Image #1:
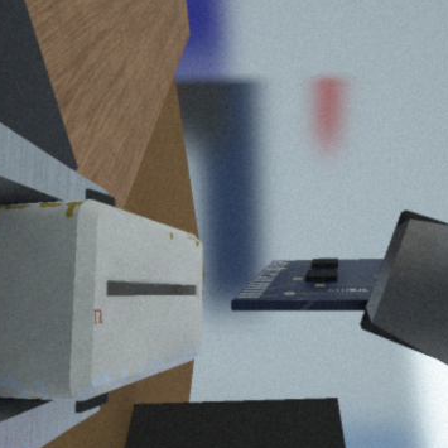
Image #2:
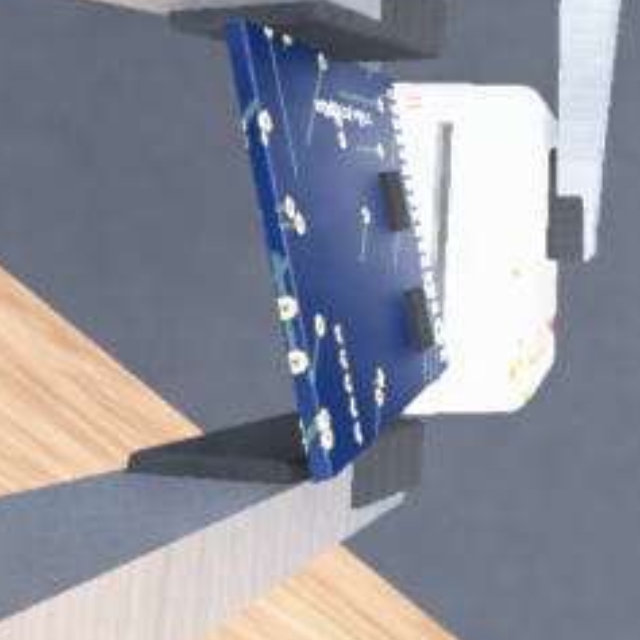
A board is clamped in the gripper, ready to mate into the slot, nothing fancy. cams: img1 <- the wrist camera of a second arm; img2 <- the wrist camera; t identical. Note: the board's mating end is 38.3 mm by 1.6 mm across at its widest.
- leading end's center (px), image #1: (255, 280)
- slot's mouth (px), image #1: (162, 289)
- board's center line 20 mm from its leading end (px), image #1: (362, 278)
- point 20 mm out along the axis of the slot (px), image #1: (254, 288)
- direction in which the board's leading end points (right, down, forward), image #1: [-0.99, 0.03, 0.17]
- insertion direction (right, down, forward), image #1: [-0.98, 0.04, 0.22]
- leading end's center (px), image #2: (415, 222)
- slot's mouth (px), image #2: (437, 248)
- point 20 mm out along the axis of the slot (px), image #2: (404, 251)
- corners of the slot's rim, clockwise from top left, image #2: (435, 120), (452, 120), (440, 381), (421, 381)
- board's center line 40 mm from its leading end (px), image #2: (302, 243)
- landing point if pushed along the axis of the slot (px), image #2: (448, 223)
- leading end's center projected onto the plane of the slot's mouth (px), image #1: (154, 282)

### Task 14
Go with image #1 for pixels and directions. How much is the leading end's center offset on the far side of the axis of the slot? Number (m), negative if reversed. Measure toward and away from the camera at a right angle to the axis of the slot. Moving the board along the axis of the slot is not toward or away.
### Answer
-0.0037

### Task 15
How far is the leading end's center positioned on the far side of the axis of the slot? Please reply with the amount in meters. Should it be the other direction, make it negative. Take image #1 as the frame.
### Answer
-0.0037

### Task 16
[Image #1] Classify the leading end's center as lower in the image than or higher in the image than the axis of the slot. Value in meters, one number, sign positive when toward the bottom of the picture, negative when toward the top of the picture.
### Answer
-0.0015

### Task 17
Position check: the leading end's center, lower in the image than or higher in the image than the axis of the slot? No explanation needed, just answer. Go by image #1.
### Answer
higher

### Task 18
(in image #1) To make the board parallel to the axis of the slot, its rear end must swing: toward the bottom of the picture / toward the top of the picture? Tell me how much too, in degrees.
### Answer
0°

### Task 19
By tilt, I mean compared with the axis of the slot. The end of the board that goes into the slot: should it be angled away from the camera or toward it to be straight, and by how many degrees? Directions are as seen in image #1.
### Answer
Away from the camera, 3°

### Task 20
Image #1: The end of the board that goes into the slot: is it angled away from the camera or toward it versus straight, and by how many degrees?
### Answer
Toward the camera, 3°

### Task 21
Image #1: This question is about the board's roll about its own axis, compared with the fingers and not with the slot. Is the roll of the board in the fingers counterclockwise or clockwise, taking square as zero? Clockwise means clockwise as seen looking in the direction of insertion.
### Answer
counterclockwise

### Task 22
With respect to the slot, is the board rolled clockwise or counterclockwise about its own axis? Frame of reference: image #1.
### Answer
counterclockwise

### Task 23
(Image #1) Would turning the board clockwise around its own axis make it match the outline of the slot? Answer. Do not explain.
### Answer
yes

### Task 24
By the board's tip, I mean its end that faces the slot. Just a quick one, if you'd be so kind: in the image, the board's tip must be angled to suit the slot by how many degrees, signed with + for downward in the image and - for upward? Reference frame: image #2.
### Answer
+3°

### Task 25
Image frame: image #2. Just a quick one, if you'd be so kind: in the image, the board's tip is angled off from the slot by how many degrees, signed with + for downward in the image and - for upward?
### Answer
-3°
